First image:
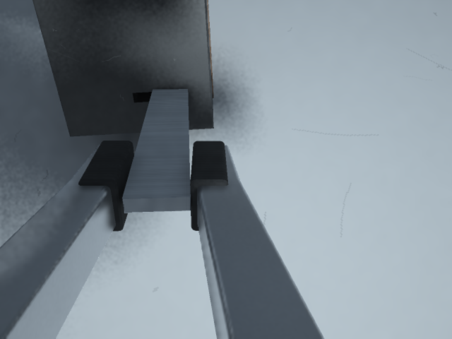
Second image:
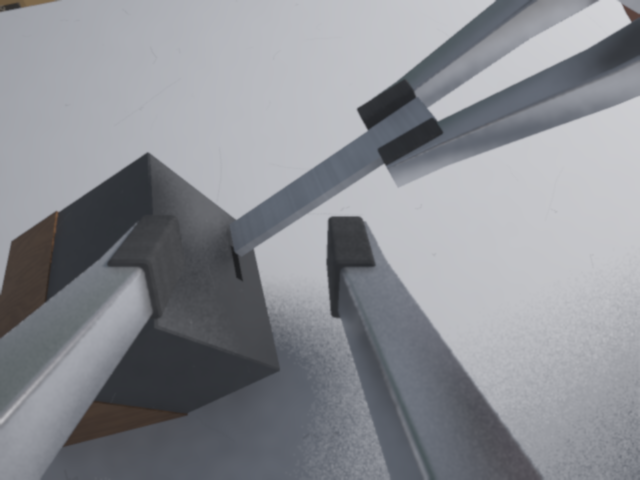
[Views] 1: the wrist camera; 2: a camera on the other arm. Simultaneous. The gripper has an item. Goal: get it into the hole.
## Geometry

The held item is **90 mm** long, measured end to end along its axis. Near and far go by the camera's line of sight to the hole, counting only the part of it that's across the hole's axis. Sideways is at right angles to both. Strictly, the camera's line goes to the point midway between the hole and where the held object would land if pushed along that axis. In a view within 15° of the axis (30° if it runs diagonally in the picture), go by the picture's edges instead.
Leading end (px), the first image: (170, 93)
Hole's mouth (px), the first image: (150, 96)
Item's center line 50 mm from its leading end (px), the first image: (165, 137)
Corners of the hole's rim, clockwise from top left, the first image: (132, 92), (167, 90), (169, 100), (134, 102)
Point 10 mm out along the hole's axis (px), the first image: (147, 104)
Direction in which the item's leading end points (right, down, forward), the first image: [-0.08, -0.46, 0.89]
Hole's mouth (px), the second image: (236, 263)
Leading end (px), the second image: (235, 240)
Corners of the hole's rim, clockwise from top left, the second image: (230, 244), (237, 249), (243, 281), (236, 277)
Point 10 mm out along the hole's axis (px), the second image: (257, 251)
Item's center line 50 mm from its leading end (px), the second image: (336, 172)
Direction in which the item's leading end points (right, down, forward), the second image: [-0.82, 0.52, 0.24]
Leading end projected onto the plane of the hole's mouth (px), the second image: (230, 242)
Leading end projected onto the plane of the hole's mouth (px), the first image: (171, 92)
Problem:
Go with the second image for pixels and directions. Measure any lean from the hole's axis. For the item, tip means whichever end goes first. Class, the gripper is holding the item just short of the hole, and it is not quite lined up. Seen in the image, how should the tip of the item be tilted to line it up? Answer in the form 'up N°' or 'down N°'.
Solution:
up 4°
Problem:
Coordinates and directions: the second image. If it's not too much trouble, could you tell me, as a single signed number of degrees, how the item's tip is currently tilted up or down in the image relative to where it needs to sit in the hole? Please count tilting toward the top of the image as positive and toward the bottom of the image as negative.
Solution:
-4°
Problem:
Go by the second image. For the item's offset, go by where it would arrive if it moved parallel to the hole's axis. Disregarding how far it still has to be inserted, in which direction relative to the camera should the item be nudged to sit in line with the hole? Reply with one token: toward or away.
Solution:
toward
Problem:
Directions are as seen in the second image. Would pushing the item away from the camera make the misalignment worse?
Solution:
Yes
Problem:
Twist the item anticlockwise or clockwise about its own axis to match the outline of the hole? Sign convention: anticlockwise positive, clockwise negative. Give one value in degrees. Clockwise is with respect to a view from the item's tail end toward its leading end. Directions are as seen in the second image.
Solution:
4
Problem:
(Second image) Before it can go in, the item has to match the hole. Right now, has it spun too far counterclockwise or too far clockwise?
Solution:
clockwise
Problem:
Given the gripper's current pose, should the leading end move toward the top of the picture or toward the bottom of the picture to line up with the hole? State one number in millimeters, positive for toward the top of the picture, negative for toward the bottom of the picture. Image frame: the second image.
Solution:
-8.3
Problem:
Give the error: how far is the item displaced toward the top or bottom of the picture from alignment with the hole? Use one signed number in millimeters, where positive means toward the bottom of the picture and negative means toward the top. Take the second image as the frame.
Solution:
-8.3 mm
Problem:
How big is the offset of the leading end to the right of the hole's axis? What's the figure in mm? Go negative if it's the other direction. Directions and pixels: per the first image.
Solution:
7.9
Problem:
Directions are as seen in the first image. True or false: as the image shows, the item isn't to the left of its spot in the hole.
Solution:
True
